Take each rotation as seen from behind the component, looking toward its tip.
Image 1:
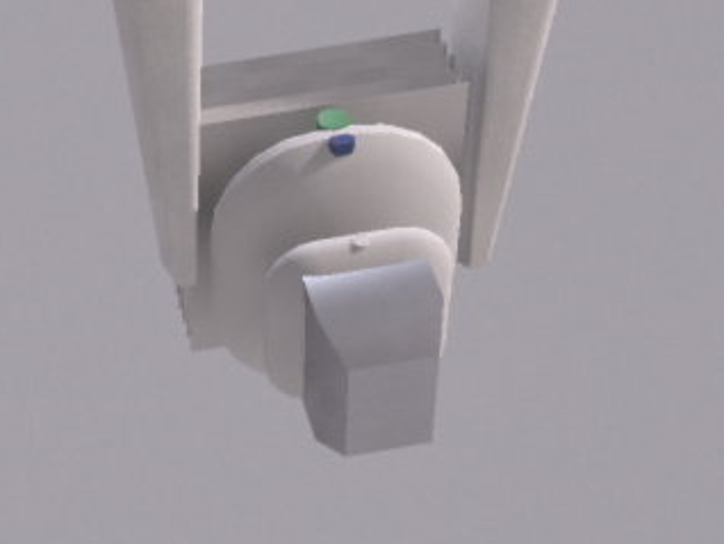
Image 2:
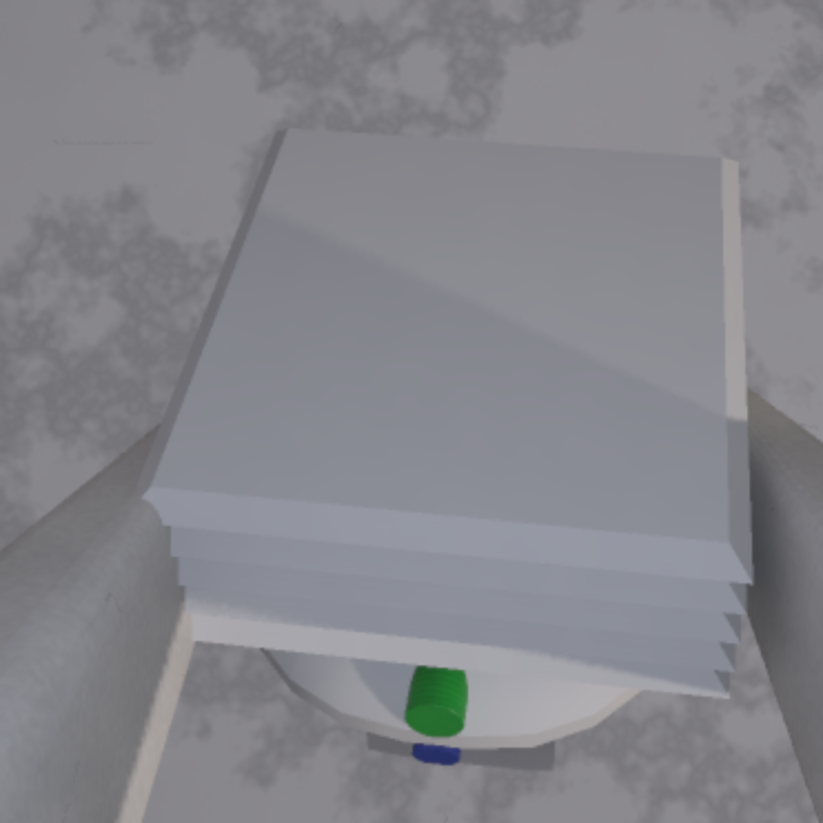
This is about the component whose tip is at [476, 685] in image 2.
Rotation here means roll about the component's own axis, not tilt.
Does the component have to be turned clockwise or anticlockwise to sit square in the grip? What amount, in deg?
8° anticlockwise
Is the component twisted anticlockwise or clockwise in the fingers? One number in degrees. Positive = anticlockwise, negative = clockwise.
-8
